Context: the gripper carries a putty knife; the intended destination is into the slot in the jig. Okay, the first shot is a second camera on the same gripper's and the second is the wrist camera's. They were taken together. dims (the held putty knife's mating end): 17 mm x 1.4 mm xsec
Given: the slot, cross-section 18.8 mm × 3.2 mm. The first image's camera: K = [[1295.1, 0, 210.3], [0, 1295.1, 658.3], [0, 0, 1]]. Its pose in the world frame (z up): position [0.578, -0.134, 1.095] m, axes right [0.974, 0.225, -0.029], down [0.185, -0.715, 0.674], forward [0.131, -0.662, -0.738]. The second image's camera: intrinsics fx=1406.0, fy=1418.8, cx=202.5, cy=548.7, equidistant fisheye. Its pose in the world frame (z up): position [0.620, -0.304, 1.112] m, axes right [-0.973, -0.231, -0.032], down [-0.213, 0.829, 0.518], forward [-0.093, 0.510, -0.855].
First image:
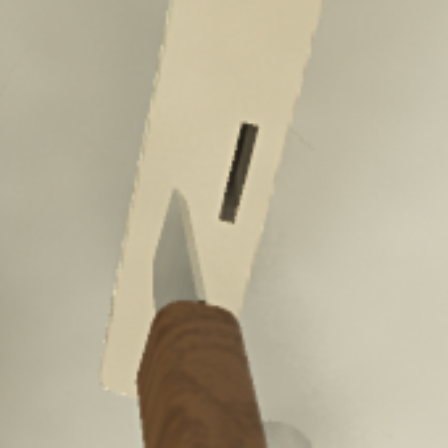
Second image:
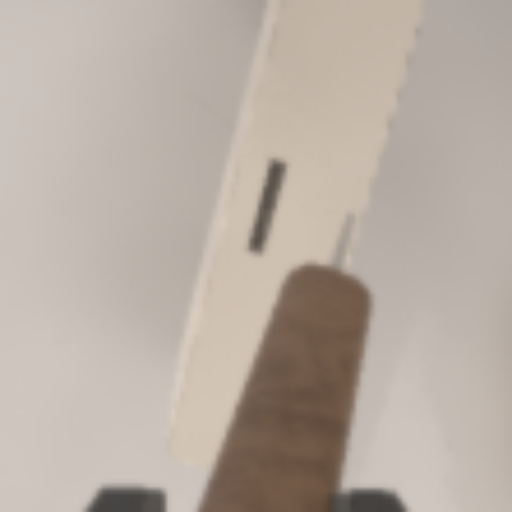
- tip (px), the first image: [165, 224]
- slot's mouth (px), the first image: [238, 174]
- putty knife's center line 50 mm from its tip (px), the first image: [192, 385]
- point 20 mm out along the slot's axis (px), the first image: [236, 219]
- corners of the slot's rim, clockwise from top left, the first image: [241, 121], [259, 125], [234, 223], [218, 219]
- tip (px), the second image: [338, 246]
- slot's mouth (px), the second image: [266, 207]
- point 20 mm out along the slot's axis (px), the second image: [268, 241]
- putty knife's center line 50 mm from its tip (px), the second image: [311, 344]
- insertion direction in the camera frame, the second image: [0.03, -0.52, 0.86]
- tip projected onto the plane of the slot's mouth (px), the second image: [332, 208]
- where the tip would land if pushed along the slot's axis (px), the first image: [171, 173]

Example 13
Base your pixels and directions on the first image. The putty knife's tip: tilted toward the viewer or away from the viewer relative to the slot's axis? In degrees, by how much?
toward, 2°

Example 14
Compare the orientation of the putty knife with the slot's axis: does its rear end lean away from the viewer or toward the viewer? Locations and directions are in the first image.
away

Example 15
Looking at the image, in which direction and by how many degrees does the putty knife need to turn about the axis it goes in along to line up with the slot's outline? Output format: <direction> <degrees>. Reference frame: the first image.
counterclockwise 3

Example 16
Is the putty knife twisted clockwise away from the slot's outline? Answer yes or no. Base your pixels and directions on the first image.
Yes

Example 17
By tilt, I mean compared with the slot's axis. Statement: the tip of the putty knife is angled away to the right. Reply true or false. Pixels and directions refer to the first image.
false

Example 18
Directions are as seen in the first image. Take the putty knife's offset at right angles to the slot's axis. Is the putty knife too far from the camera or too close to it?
Too far from the camera, by 1 mm.

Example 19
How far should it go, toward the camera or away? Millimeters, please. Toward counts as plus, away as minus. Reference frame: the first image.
+1 mm

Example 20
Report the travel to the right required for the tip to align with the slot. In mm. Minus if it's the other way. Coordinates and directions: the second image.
-12

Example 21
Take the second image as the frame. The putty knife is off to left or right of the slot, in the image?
Right

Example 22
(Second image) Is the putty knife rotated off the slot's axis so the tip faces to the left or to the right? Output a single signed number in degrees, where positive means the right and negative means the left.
7

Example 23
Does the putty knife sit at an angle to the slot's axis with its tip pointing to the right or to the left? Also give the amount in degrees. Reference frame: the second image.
right, 7°
